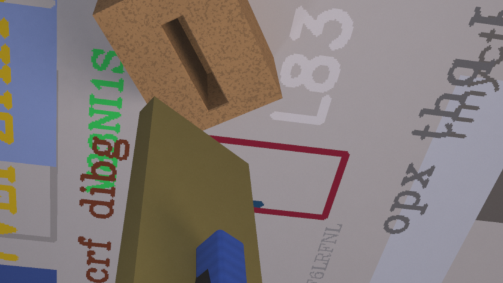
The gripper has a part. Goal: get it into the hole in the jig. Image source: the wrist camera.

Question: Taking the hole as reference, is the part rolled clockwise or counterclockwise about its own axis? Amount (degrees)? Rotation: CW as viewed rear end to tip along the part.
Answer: Counterclockwise, 24°
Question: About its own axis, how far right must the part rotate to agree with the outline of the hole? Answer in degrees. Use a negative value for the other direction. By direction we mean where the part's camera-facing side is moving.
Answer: 24
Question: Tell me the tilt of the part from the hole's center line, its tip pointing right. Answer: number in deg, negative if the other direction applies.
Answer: 0
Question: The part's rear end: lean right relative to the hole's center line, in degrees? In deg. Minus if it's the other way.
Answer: 0
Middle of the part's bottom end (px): (195, 138)
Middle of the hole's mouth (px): (195, 66)
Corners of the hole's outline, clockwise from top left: (161, 25), (182, 16), (227, 102), (208, 111)
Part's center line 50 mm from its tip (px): (195, 269)
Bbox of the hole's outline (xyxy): [161, 16, 227, 111]
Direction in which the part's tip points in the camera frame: [0.00, -0.59, 0.80]
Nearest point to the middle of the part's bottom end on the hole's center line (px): (195, 138)
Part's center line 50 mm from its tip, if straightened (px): (195, 269)
